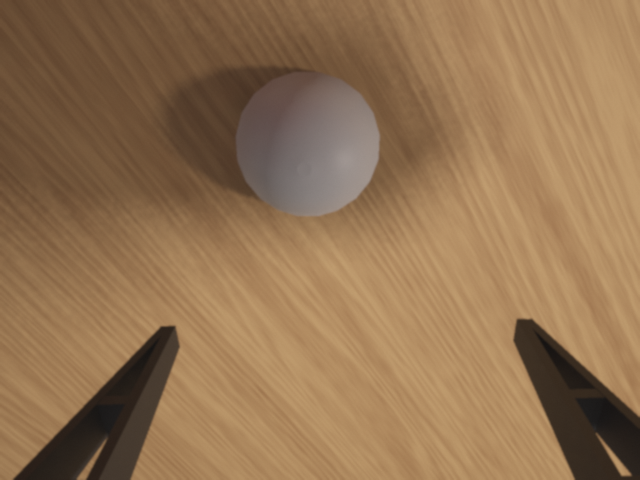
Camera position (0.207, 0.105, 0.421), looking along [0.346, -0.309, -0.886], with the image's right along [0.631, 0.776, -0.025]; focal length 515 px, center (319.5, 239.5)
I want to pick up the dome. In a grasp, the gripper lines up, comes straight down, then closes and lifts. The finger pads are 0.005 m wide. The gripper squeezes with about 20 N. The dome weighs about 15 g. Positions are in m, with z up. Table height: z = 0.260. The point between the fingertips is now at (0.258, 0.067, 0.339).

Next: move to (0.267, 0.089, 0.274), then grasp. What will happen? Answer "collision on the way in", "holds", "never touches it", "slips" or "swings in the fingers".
collision on the way in
